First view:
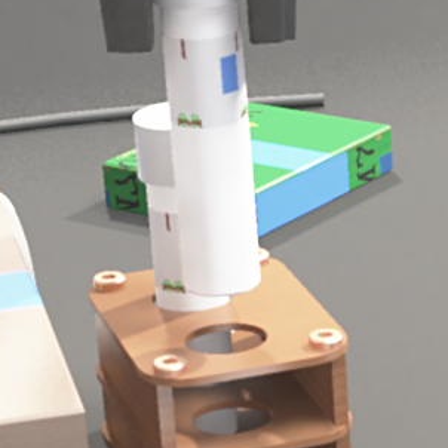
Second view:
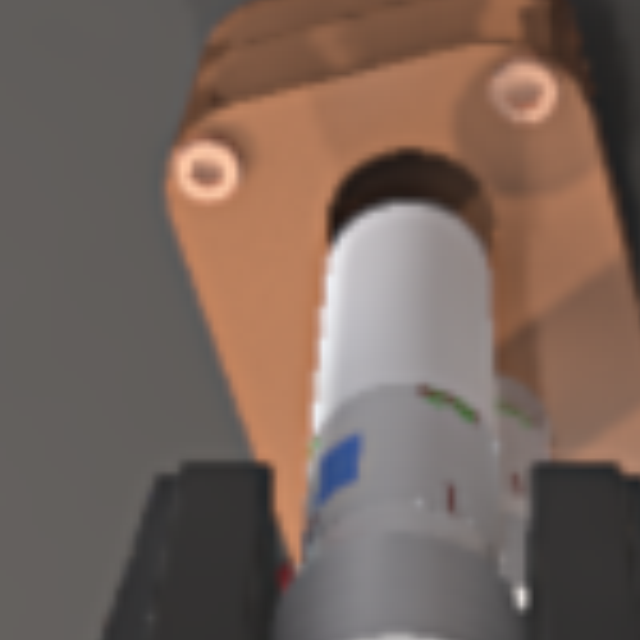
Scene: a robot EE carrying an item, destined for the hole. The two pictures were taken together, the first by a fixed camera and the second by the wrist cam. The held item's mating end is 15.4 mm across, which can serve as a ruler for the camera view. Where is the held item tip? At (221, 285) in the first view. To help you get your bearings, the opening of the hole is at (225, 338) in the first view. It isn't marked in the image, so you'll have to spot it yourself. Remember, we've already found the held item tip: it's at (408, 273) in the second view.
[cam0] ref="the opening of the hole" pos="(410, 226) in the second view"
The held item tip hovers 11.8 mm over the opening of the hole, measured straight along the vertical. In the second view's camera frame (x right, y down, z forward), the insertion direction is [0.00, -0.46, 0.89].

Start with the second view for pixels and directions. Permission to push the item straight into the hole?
Yes. It's lined up and straight, so push it straight in.
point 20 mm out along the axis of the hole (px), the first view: (218, 246)
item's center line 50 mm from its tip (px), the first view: (202, 44)
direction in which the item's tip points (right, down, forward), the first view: [0.07, 0.90, 0.44]
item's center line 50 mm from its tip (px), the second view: (401, 565)
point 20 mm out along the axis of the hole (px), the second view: (407, 316)
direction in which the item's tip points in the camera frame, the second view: [-0.01, -0.46, 0.89]
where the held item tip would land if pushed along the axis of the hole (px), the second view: (410, 222)
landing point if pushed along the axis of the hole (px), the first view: (226, 339)
